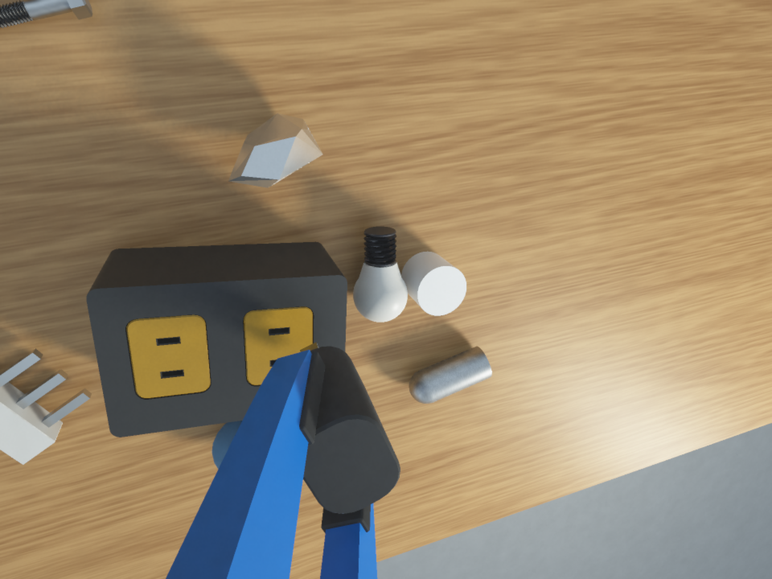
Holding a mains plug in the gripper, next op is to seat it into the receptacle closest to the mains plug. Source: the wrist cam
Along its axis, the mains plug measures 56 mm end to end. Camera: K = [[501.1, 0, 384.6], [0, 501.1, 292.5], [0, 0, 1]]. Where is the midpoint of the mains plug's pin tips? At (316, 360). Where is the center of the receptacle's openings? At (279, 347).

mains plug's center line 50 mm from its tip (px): (345, 452)
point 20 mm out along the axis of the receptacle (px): (287, 375)
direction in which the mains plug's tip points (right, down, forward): [-0.28, -0.37, 0.89]
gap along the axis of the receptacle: 8.2 mm
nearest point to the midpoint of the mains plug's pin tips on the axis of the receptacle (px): (282, 357)
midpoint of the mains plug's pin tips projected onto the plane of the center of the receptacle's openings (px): (311, 350)
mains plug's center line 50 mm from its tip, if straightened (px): (351, 451)
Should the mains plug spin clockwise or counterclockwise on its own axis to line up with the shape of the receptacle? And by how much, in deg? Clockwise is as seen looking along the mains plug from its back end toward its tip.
clockwise, 25 degrees
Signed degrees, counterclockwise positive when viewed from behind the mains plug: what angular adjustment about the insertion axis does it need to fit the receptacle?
-25
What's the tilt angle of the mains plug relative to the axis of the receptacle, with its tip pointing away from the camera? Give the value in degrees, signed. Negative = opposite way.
1
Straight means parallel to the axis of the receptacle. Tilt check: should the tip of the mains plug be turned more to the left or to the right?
left
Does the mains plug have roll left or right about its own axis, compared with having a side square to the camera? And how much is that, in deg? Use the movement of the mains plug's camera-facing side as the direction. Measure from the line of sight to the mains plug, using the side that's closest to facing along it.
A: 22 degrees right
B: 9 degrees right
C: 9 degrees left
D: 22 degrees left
C
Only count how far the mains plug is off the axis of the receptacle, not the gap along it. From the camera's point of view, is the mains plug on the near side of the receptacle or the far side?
The far side.
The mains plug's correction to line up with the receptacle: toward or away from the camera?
Toward
